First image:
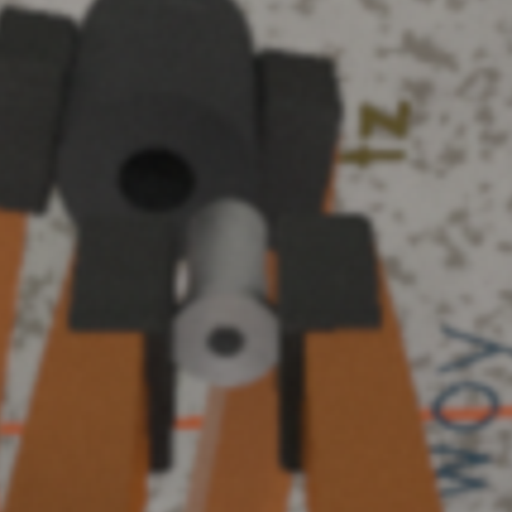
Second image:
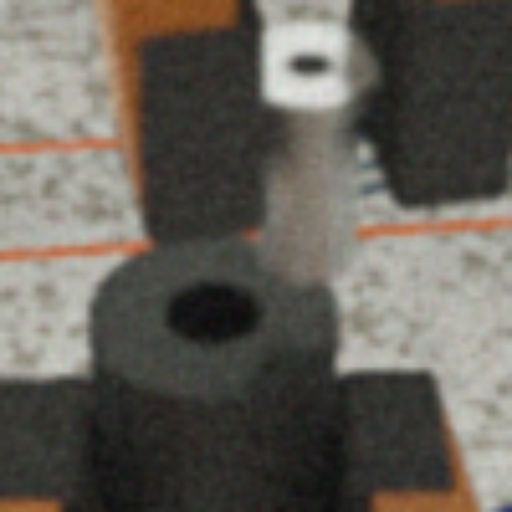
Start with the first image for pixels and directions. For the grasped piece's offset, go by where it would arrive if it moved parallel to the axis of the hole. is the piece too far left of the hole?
no
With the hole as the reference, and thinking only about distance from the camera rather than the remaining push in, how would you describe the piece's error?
Further from the camera than the target
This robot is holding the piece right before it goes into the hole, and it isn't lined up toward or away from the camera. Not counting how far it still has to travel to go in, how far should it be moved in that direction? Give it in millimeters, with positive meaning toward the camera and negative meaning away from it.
+1.7 mm
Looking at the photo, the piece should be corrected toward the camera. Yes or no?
Yes
